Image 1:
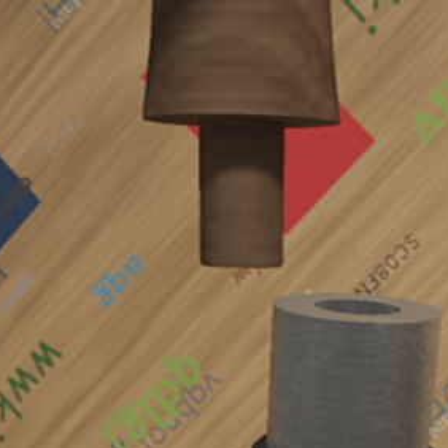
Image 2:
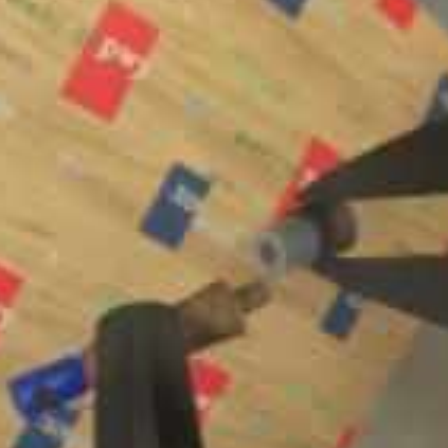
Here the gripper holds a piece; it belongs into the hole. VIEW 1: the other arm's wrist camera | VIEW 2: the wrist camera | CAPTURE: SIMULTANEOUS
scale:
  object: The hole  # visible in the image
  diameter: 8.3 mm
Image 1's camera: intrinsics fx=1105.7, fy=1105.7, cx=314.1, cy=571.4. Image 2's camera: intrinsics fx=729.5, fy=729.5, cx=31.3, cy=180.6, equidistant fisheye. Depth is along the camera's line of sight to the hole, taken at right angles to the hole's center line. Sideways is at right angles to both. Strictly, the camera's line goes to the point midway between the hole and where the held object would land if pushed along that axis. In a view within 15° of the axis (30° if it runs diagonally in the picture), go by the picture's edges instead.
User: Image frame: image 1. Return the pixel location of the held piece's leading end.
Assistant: (241, 266)
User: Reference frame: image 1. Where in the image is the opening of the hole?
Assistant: (357, 306)
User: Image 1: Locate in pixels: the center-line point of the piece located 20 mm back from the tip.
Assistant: (241, 37)
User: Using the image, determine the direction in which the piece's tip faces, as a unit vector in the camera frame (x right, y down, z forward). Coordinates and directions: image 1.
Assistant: [-0.02, 0.95, 0.31]
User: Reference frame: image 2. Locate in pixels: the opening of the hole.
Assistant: (267, 253)
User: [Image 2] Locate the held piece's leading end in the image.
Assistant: (261, 292)
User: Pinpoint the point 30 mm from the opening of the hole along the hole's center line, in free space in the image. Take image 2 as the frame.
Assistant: (189, 286)
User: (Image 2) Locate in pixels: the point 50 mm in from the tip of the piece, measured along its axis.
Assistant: (119, 357)
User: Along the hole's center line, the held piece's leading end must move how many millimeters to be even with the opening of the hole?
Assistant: 2.5 mm
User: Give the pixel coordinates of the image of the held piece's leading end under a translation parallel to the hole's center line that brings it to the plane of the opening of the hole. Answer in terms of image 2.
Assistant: (267, 289)
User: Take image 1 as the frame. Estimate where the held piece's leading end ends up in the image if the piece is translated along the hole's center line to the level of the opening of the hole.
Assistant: (240, 292)
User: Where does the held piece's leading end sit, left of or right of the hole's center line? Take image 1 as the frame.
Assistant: Left
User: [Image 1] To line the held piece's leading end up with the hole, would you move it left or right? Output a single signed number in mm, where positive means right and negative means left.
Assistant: 11.2
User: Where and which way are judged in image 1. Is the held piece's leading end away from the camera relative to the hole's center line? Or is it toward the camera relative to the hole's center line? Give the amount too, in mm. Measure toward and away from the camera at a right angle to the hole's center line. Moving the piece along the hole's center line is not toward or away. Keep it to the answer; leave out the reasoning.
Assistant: Away, 4.1 mm
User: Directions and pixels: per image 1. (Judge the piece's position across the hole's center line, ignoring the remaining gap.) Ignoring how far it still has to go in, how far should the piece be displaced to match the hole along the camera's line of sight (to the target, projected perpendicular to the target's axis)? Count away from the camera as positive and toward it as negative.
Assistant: -4.1 mm
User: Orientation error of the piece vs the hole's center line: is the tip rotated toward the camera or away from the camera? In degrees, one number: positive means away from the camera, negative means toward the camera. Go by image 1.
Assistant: -5.1
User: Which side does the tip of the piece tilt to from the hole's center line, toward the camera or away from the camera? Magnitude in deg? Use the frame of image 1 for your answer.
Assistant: Toward, 5.1°
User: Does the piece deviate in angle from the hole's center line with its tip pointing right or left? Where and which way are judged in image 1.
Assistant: Right
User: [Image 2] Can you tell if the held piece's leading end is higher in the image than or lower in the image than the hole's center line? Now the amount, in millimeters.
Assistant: Lower, 9.9 mm
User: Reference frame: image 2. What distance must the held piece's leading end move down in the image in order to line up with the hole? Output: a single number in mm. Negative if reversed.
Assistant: -9.9
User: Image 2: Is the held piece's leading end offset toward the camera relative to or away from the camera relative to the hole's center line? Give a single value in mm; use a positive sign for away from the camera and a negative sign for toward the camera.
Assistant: 6.6
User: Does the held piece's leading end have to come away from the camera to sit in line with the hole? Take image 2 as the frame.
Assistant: No
